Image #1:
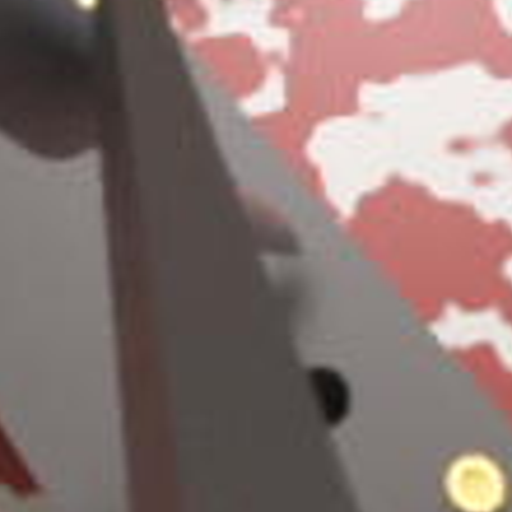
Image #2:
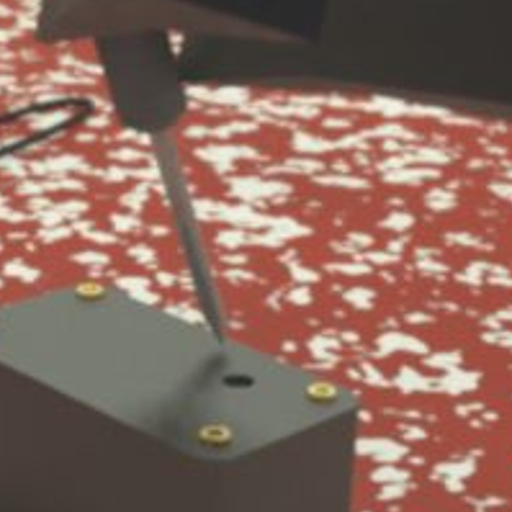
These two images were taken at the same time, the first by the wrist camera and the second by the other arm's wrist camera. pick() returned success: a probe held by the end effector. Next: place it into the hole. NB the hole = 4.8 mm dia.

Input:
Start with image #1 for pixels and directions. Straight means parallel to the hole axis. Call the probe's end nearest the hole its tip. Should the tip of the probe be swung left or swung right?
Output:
It should be swung left.
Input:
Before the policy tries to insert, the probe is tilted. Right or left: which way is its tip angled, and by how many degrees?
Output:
Right, 17 degrees
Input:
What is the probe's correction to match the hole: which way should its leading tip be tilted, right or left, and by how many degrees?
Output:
Left, 17 degrees
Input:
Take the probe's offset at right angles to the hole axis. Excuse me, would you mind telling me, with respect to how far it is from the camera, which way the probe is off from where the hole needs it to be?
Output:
Too far from the camera
